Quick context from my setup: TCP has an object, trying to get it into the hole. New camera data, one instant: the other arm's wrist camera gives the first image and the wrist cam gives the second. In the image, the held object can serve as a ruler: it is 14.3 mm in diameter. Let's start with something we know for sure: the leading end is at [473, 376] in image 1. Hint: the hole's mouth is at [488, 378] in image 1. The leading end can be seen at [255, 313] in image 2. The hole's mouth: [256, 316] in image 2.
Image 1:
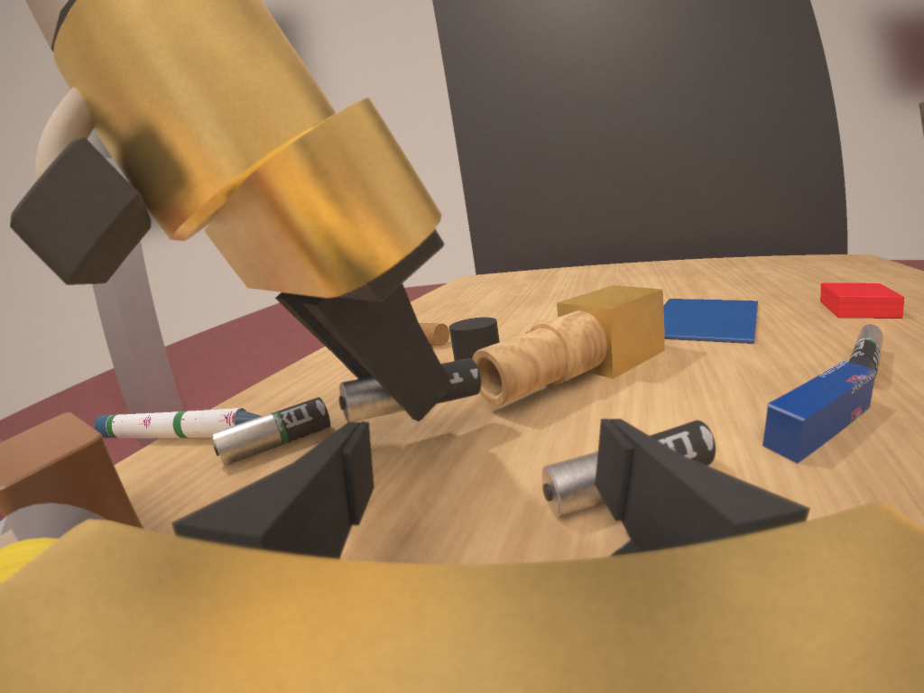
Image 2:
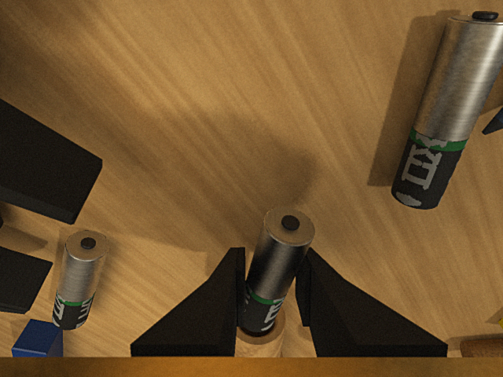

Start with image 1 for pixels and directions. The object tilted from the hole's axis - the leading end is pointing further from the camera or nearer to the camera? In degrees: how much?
nearer, 5.3°
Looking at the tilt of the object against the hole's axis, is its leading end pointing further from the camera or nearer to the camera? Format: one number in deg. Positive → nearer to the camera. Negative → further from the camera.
+5.3
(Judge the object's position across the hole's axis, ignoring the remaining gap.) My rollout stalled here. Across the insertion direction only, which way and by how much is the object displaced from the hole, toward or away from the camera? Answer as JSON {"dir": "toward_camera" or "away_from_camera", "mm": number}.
{"dir": "toward_camera", "mm": 1.9}
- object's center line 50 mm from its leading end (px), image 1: [343, 402]
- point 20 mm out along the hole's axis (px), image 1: [445, 394]
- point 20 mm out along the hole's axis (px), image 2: [259, 284]
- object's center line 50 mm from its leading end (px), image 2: [289, 224]
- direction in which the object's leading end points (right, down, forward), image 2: [-0.17, 0.74, 0.65]
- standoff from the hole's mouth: 7.2 mm
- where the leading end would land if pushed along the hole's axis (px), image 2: [255, 324]
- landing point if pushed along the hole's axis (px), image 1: [488, 370]
